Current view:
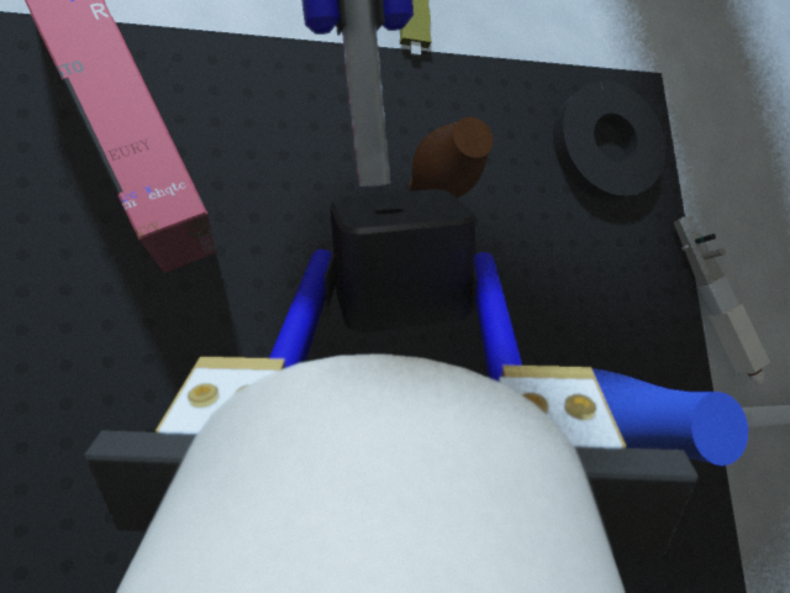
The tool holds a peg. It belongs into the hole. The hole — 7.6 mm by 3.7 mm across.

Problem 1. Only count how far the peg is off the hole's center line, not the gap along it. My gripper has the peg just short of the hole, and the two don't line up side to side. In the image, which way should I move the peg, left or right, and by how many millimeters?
Right, 3.2 mm
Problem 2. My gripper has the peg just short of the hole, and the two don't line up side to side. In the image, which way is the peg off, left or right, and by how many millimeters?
Left, 3.2 mm
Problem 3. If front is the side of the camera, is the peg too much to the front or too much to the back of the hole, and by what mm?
Too much to the front, 15.5 mm.
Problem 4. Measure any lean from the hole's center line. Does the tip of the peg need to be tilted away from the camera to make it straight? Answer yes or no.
yes
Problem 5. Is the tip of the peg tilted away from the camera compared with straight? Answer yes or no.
no
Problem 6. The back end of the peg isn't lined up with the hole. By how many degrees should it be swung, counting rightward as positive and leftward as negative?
+4°
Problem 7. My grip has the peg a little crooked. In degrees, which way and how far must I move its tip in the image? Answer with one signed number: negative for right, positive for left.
4°
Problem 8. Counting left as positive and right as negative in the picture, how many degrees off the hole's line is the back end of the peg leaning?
4°
